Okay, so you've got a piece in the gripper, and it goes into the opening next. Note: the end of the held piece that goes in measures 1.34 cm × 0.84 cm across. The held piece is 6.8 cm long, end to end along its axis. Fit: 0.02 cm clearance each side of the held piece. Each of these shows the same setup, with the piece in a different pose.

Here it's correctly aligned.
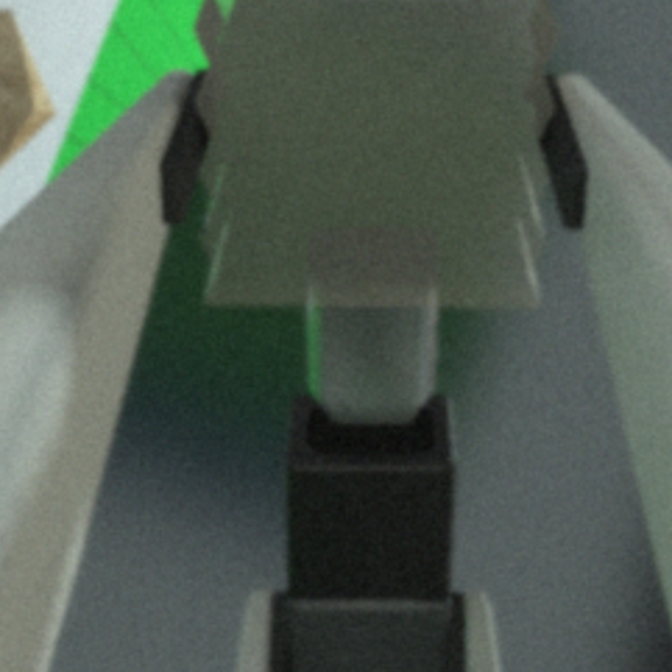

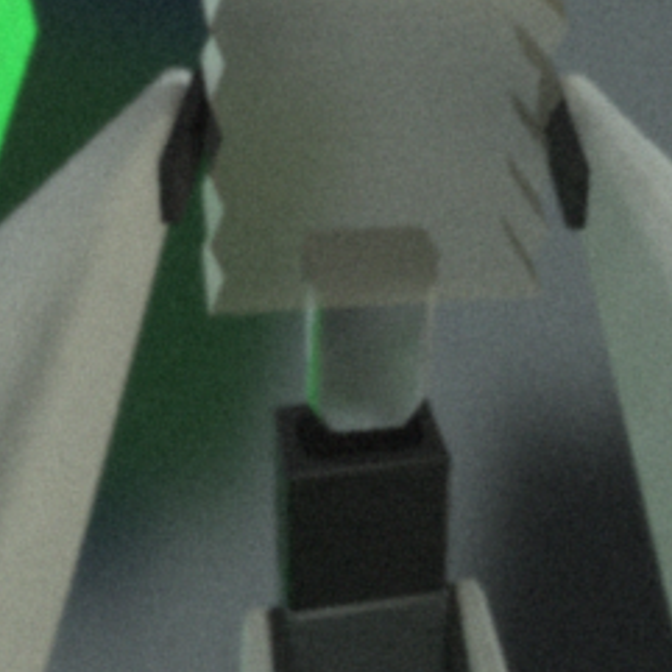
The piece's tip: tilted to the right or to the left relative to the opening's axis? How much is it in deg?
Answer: 2° left
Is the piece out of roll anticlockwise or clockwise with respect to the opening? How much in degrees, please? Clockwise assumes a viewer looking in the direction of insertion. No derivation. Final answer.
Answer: 1° clockwise
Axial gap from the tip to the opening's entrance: 4.2 mm

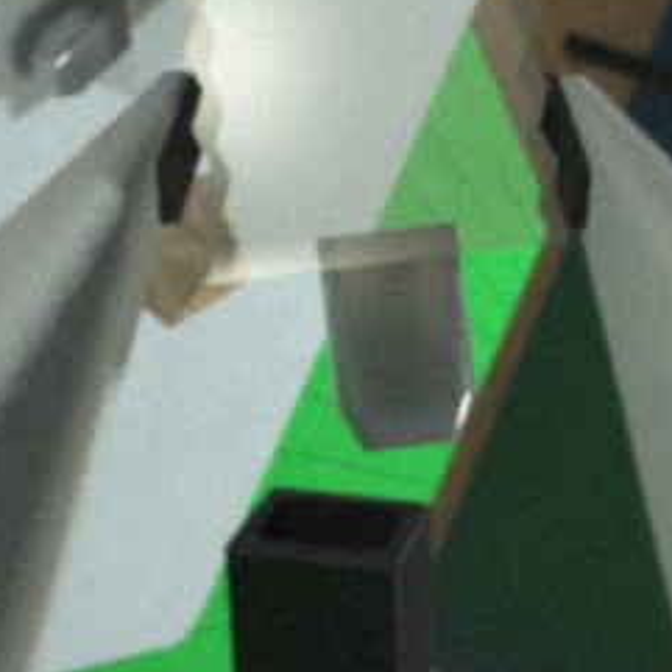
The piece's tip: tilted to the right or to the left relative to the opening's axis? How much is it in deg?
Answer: 4° right
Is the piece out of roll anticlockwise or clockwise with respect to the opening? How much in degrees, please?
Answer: 17° anticlockwise
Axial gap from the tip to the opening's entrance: 11.7 mm

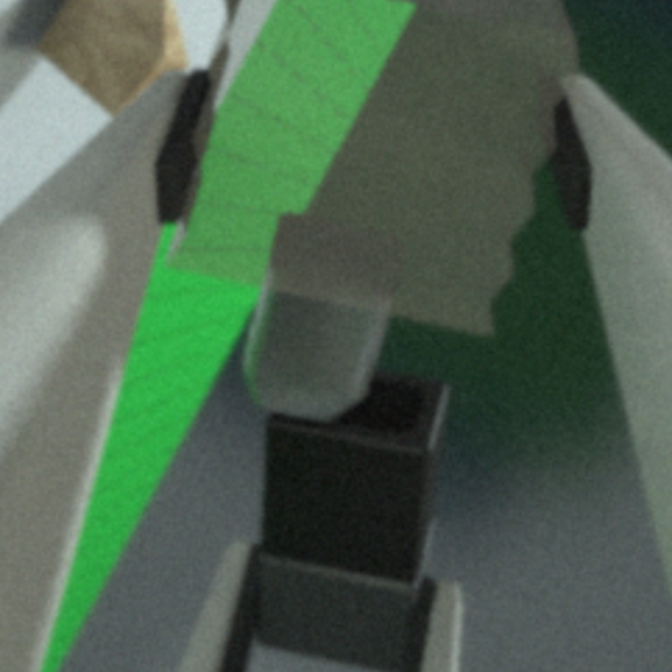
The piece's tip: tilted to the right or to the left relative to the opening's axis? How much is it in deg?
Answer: 10° left
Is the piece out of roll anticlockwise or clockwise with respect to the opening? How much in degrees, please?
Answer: 12° anticlockwise
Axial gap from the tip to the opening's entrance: 1.0 mm

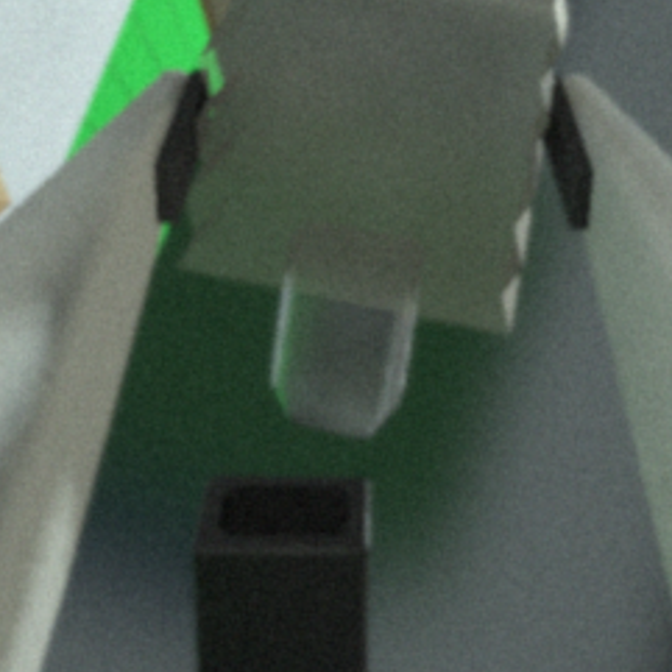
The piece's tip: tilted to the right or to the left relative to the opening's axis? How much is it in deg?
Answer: 7° left
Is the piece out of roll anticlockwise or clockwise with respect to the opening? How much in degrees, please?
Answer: 10° clockwise
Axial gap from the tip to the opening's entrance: 10.2 mm

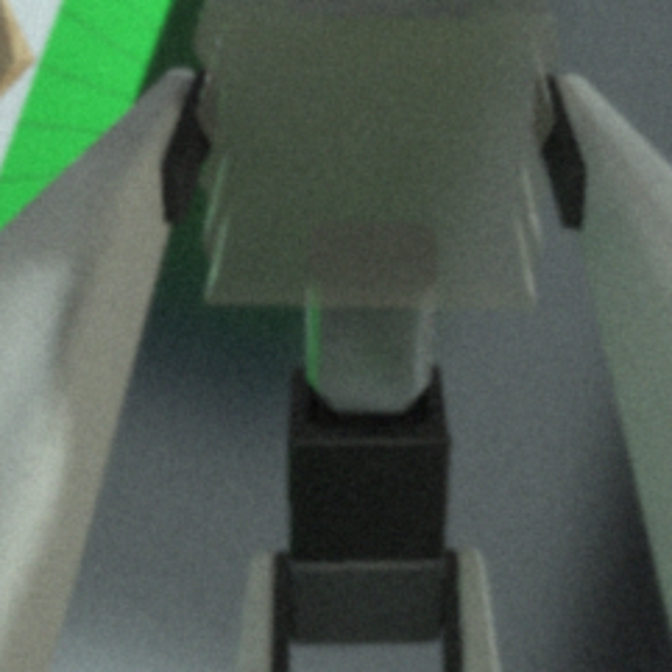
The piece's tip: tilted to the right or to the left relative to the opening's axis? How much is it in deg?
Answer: 0°
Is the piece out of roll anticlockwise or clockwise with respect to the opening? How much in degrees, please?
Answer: 2° clockwise
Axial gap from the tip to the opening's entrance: 2.9 mm

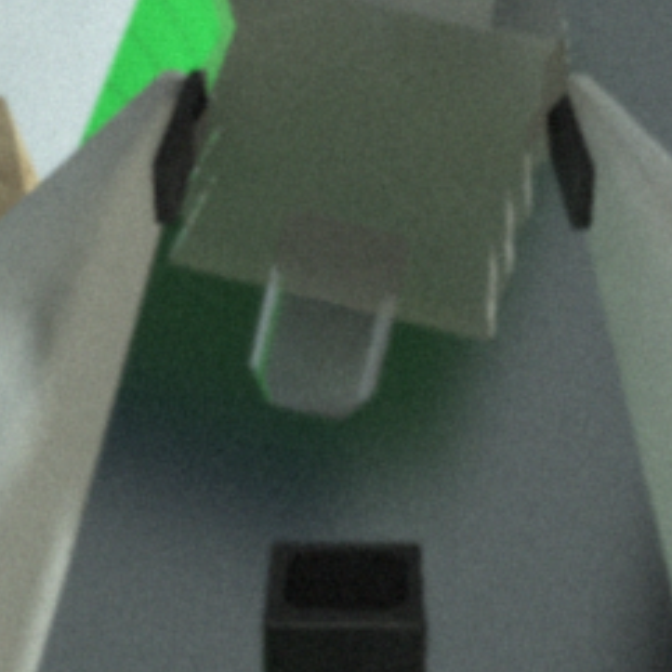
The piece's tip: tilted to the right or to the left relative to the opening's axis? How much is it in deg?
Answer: 11° left
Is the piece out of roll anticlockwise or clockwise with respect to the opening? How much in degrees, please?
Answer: 6° clockwise
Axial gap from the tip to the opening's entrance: 21.7 mm
